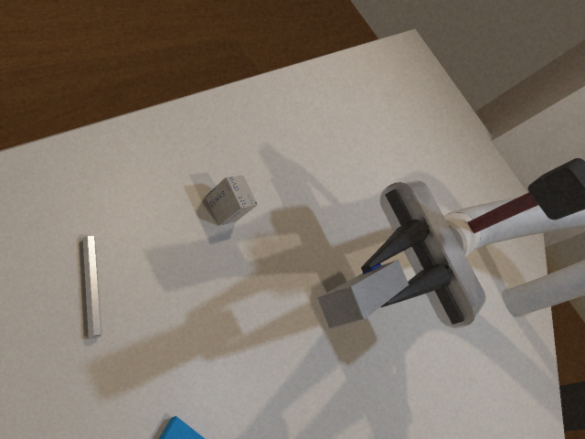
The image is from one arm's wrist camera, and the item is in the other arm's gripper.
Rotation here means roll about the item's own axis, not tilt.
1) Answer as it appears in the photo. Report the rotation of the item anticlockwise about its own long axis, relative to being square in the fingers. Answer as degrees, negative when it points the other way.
-5

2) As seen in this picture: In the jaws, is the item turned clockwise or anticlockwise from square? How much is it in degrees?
5° clockwise

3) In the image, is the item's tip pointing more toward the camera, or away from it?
Toward

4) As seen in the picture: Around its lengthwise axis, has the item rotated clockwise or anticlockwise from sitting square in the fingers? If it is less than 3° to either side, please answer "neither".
Clockwise
